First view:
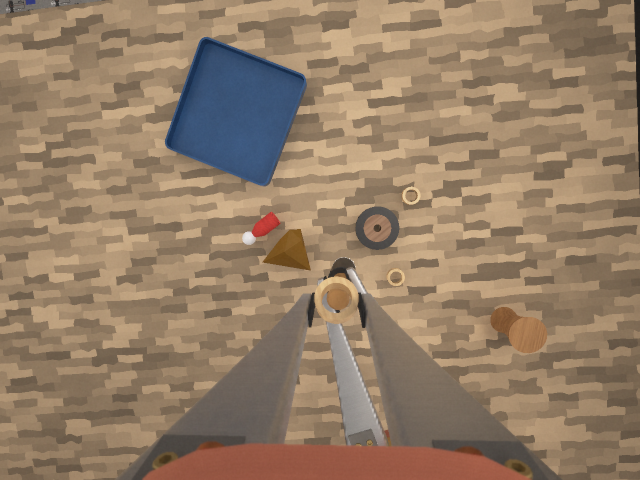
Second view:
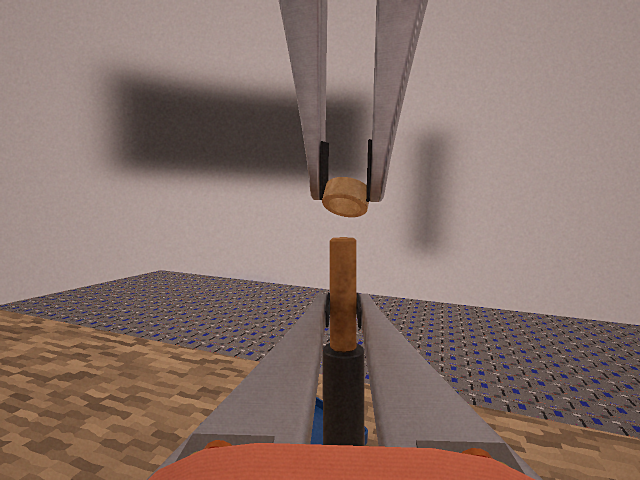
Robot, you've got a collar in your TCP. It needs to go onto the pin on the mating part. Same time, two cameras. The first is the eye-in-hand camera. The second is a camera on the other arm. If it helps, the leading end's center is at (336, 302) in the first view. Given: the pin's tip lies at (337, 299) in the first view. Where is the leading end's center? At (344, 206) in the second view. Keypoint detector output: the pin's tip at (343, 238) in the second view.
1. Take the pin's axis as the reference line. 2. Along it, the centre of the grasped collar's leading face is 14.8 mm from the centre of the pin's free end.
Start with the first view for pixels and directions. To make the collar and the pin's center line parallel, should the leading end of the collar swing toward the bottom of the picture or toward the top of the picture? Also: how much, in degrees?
30.0° up
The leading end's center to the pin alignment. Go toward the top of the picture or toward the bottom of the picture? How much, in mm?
2 mm down
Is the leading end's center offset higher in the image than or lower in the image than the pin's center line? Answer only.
higher
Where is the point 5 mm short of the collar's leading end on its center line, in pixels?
(336, 300)
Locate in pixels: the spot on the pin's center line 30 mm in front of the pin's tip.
(334, 314)
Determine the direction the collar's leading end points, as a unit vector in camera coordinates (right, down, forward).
[0.06, 0.44, 0.90]
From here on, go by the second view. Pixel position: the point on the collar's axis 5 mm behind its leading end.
(346, 197)
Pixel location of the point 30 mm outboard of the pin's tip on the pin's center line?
(342, 173)
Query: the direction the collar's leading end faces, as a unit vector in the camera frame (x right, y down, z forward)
[-0.22, 0.90, -0.37]
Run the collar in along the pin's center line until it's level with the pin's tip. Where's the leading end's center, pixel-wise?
(344, 237)
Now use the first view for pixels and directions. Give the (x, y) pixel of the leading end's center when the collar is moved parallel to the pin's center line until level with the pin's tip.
(338, 296)
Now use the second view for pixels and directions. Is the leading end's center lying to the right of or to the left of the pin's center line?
right
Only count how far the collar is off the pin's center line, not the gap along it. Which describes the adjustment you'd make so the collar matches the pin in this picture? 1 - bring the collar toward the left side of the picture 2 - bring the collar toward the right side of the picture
1
